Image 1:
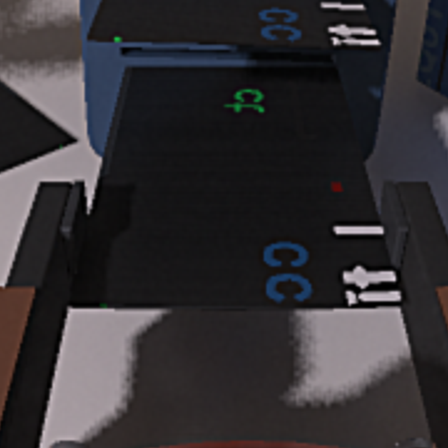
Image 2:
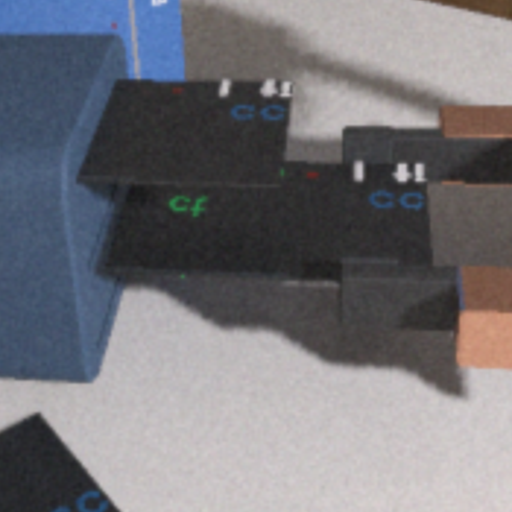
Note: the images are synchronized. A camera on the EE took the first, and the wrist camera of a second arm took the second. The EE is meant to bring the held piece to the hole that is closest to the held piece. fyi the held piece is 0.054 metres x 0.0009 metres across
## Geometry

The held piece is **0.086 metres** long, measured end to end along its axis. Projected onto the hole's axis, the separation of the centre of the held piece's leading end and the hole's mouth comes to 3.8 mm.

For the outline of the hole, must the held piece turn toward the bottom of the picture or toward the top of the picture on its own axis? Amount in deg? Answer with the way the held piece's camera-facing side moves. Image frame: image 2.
2° up
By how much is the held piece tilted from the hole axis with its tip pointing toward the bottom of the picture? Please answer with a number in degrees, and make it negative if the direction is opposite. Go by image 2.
0
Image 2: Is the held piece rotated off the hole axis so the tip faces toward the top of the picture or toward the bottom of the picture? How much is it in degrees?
0°
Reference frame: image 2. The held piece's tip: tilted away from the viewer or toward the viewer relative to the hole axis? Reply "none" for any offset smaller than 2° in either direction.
none
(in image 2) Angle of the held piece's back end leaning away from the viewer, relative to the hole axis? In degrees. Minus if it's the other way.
0
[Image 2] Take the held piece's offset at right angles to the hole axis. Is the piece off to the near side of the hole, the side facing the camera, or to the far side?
far
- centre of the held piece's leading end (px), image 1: (231, 66)
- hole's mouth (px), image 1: (227, 54)
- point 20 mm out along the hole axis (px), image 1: (228, 91)
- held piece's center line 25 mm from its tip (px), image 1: (232, 116)
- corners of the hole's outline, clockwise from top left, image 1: (120, 47), (335, 54), (334, 63), (120, 56)
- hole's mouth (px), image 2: (108, 209)
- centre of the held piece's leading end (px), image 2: (122, 211)
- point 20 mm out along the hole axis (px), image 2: (177, 211)
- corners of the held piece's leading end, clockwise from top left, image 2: (137, 160), (137, 162), (104, 270), (104, 267)
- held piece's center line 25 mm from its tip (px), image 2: (208, 214)
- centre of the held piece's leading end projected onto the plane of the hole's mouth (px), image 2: (109, 211)
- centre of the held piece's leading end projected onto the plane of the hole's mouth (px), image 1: (231, 60)
